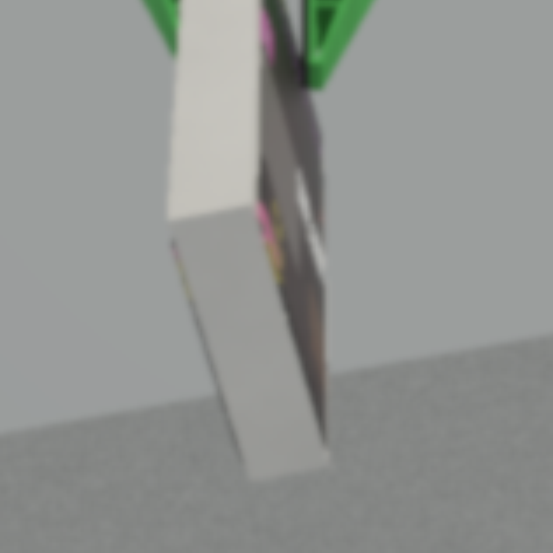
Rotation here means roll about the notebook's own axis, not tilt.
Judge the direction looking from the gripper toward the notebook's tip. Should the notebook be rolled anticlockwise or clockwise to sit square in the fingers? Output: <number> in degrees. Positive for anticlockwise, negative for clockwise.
11.7
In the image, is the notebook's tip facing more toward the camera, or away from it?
Toward
